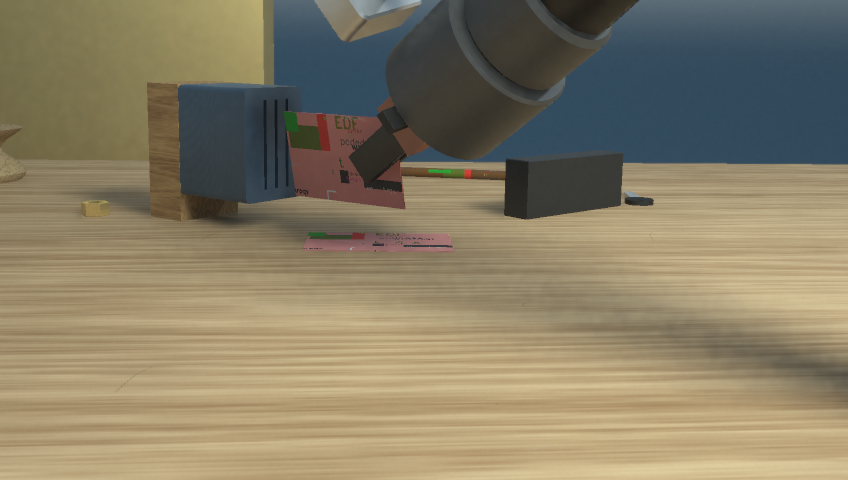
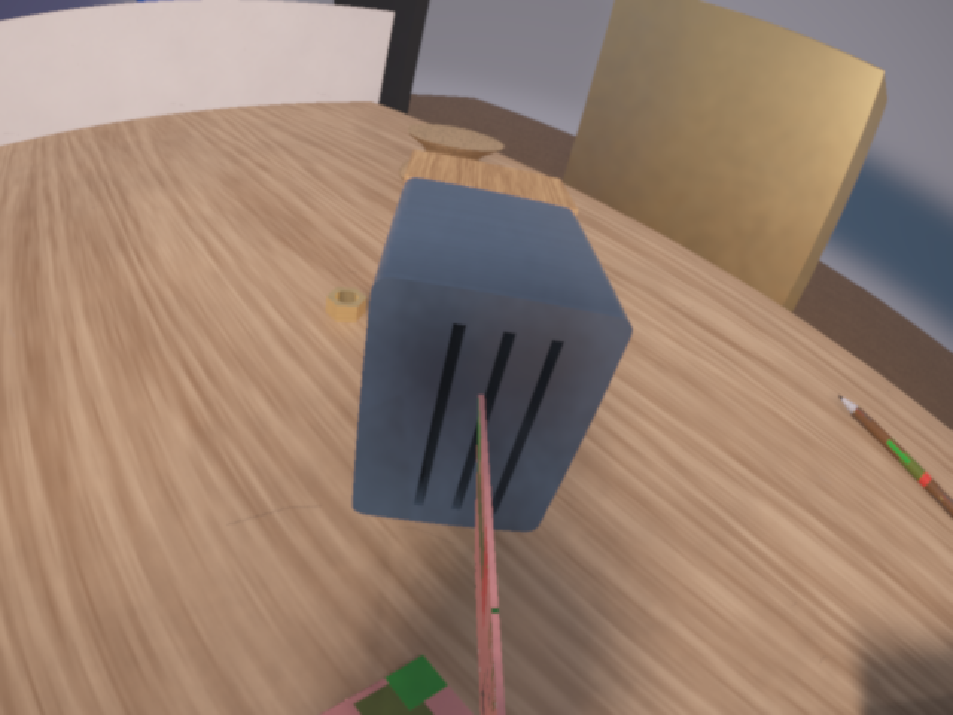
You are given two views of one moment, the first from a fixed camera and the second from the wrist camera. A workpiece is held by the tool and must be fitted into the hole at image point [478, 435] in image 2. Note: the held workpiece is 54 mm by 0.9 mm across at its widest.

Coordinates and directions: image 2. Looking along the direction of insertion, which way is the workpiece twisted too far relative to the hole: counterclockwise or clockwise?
counterclockwise
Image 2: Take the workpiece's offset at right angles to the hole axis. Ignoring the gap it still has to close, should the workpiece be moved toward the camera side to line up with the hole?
Yes
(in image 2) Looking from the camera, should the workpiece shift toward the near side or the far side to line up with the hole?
Near side
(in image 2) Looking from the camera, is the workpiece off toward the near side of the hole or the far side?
Far side
